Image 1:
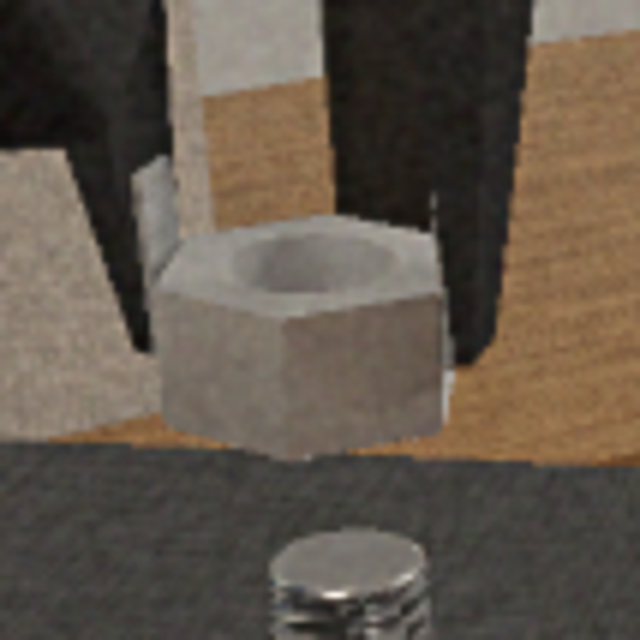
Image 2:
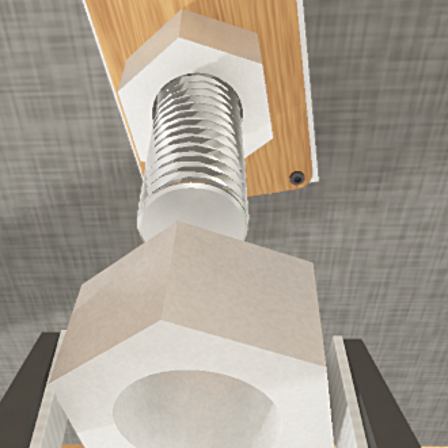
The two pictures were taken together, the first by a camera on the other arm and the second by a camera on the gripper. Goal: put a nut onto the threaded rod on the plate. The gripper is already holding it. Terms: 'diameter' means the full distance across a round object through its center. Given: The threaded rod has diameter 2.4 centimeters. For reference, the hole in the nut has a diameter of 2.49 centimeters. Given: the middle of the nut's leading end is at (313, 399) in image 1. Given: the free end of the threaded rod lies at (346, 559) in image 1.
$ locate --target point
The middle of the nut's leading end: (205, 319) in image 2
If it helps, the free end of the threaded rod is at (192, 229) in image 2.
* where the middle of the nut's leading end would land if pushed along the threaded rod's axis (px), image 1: (326, 560)
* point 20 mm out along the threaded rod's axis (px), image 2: (190, 301)
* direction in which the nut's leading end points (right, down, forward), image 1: [0.05, 0.86, 0.50]
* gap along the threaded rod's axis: 25 mm
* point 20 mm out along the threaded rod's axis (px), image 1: (336, 430)
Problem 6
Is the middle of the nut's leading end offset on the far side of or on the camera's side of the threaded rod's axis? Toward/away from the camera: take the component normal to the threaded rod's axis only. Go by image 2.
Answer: camera's side
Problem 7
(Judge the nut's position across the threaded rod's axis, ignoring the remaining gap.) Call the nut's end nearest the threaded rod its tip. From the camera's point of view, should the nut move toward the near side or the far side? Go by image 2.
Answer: Toward the far side.
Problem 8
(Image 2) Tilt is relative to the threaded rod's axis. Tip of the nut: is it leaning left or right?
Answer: Right.
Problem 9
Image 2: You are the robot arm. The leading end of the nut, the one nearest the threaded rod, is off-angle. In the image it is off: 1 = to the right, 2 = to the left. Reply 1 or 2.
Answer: 1
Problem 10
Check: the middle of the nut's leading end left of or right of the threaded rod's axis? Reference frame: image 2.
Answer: right
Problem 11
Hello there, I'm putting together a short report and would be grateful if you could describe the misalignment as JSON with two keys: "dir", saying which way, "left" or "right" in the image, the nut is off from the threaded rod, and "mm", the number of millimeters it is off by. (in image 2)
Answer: {"dir": "right", "mm": 3}
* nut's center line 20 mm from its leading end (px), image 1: (307, 265)
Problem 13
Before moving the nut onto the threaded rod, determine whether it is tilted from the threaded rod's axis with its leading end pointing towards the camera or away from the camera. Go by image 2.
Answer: away
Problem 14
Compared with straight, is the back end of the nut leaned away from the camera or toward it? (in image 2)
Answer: Toward the camera
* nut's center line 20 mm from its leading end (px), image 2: (196, 420)
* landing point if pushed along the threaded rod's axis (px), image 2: (206, 226)
